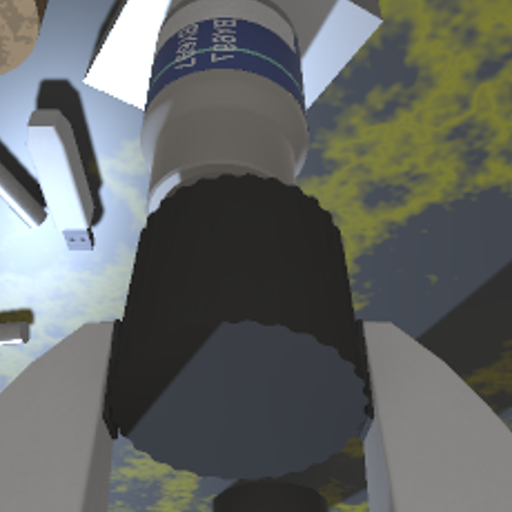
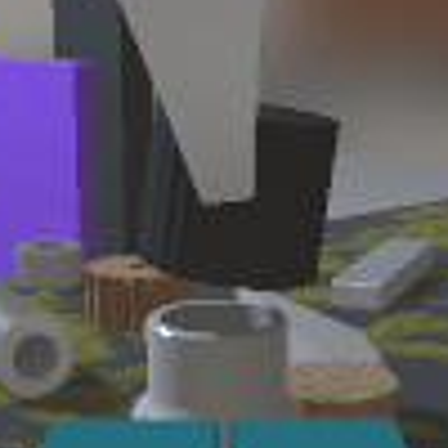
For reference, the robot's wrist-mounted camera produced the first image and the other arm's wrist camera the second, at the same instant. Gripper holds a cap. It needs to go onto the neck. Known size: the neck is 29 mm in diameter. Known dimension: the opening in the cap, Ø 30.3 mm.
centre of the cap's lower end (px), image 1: [240, 256]
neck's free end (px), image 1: [221, 217]
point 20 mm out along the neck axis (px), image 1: [219, 303]
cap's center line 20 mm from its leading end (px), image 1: [238, 344]
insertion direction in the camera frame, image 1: [0.01, -0.70, 0.71]
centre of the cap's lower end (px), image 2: [226, 266]
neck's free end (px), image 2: [217, 317]
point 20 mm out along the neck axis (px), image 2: [216, 221]
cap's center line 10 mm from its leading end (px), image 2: [233, 217]
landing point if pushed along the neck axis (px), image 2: [226, 321]
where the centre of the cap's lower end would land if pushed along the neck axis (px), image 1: [241, 209]

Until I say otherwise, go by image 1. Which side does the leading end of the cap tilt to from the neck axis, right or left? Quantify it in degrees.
1° right

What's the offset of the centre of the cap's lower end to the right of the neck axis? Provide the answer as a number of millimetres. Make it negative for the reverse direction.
4

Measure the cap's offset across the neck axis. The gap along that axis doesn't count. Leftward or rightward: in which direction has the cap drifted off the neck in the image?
Rightward

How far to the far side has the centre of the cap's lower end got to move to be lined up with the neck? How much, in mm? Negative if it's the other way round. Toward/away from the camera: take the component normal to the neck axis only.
2

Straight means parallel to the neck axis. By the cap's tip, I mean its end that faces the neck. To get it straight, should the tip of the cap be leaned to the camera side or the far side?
Lean it 8° to the camera side.

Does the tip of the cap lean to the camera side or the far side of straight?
It leans to the far side, by 8°.

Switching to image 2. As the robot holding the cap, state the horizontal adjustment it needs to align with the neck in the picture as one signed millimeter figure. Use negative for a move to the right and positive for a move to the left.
+2 mm

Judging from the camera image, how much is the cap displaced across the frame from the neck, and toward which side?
2 mm toward the right

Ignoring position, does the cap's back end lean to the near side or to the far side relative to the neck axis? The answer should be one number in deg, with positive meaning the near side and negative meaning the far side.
0

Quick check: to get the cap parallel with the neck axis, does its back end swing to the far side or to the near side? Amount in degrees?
0°

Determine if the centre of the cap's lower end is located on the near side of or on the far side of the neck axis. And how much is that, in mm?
4 mm to the near side

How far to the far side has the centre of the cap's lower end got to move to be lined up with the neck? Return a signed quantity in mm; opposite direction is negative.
4
